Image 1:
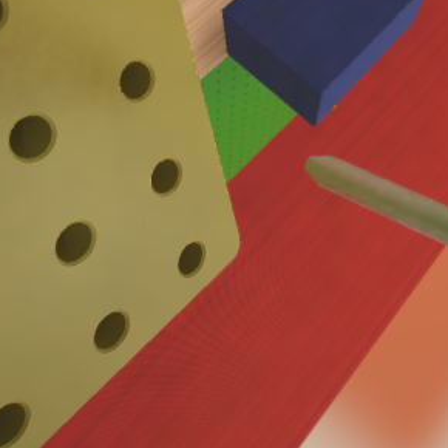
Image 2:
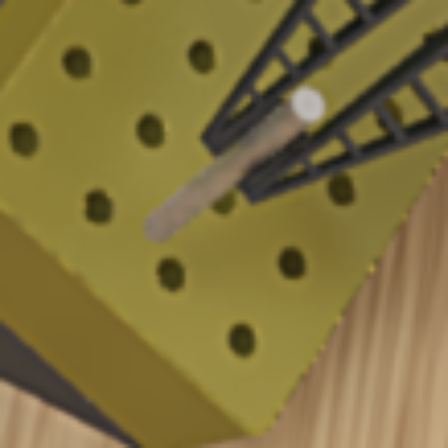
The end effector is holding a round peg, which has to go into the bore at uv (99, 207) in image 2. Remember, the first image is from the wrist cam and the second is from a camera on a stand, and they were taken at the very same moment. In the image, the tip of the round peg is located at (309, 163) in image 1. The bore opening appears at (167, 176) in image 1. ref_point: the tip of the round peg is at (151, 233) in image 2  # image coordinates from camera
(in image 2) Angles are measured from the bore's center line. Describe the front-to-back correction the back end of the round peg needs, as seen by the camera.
Leaning away from the camera
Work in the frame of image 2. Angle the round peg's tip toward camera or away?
toward
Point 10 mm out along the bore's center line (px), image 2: (124, 198)
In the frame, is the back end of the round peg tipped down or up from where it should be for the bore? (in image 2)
up
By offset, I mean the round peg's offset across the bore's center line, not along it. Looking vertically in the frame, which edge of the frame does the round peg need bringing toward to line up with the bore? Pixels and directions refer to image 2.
The top edge
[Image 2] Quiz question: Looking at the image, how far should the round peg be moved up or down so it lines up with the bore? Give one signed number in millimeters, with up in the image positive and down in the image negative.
+8.2 mm
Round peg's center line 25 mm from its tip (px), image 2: (201, 192)
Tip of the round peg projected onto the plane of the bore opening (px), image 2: (82, 255)
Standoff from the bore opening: 27.8 mm
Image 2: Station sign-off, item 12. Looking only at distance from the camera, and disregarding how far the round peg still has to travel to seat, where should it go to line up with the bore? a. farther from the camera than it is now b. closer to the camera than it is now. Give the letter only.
a
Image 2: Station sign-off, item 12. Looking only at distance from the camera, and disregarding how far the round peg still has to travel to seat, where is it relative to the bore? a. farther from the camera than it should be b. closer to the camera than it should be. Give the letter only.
b
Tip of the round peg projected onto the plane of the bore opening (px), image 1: (201, 137)
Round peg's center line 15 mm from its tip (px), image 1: (378, 194)
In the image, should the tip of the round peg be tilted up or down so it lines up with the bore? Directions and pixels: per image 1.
down
